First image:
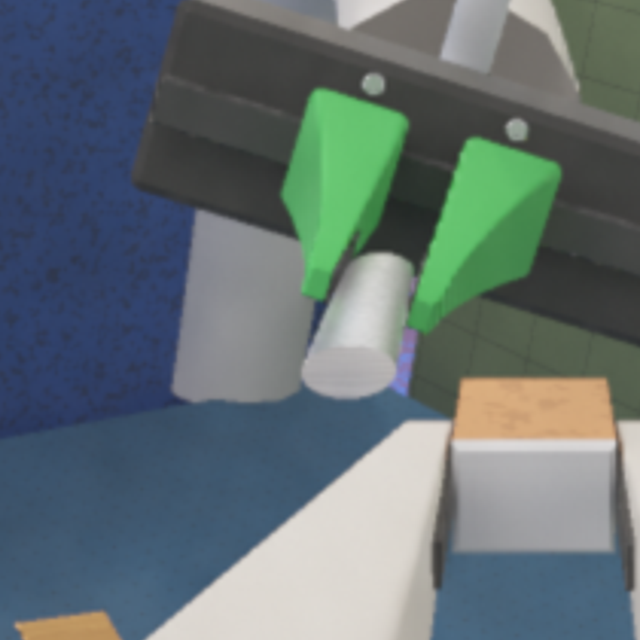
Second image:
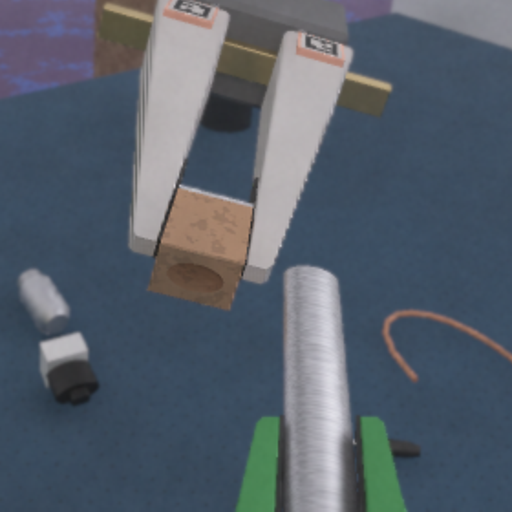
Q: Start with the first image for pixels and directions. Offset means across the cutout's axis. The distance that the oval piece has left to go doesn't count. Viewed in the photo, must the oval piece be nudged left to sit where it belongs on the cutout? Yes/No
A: No
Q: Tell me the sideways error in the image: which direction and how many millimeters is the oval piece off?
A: Left, 24.9 mm
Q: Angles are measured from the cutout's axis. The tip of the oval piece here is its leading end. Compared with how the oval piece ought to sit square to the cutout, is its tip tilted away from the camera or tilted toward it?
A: Toward it
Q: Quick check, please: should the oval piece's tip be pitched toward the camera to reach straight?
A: No
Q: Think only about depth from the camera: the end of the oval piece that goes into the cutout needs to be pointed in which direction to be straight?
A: Away from the camera
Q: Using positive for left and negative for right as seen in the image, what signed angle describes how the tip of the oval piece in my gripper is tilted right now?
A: -2°
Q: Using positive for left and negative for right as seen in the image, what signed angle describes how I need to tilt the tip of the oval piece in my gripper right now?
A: 2°
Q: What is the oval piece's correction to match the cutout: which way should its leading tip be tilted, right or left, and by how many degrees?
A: Left, 2 degrees
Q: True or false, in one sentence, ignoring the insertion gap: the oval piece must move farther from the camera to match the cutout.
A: True, it must move farther from the camera.
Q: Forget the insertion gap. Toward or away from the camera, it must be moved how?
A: Away from the camera
